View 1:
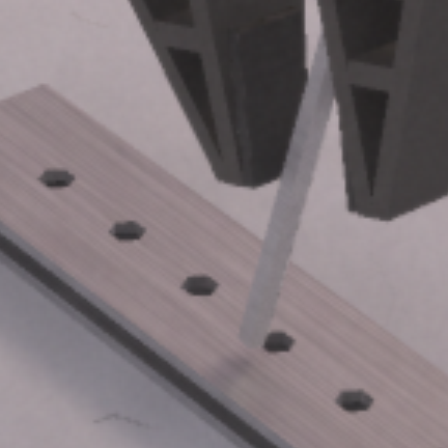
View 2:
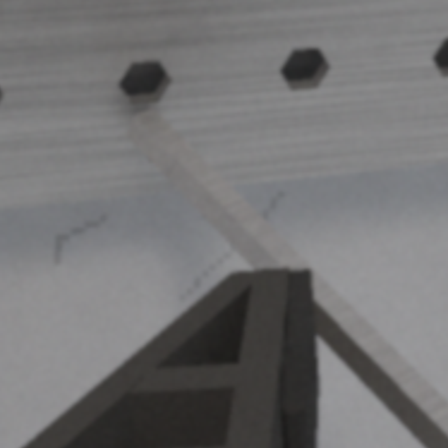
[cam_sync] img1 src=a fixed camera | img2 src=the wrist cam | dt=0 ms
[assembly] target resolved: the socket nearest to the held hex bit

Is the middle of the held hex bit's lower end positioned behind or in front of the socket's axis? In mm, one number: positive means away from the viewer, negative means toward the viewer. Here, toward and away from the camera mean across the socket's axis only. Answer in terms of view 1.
-2
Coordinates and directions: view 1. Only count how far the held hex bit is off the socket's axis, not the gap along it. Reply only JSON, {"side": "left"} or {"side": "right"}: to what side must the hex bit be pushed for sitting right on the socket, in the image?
{"side": "right"}
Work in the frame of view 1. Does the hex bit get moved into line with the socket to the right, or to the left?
right
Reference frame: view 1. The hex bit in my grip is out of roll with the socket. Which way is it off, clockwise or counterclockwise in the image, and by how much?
Counterclockwise, by 6°.
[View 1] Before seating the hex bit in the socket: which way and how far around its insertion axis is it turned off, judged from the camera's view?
counterclockwise 6°
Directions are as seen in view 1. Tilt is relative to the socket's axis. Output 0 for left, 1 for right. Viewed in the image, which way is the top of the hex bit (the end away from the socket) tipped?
1
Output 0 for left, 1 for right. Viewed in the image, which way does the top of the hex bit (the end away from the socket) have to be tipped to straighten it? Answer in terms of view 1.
0
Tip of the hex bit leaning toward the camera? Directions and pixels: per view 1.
No
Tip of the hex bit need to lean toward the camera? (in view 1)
Yes
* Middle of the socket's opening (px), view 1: (275, 342)
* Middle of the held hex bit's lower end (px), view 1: (252, 337)
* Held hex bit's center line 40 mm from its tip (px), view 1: (322, 87)
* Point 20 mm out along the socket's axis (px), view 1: (281, 182)
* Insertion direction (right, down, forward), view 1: [-0.04, 0.78, 0.62]
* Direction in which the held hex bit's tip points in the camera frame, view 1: [-0.19, 0.56, 0.81]
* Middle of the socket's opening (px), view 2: (145, 82)
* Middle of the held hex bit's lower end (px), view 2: (143, 126)
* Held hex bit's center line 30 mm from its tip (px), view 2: (359, 346)
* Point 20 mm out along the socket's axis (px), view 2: (194, 216)
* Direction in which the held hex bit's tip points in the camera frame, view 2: [-0.58, -0.37, 0.72]
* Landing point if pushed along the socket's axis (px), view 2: (140, 116)
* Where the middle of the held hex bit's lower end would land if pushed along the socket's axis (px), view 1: (252, 350)
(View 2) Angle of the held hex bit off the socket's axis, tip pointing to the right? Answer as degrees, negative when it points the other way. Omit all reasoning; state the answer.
-16
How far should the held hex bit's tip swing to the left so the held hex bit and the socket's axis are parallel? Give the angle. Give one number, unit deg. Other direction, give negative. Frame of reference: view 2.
-16
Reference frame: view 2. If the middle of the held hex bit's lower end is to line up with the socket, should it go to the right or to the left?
Right
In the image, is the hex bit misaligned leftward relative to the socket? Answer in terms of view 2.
Yes
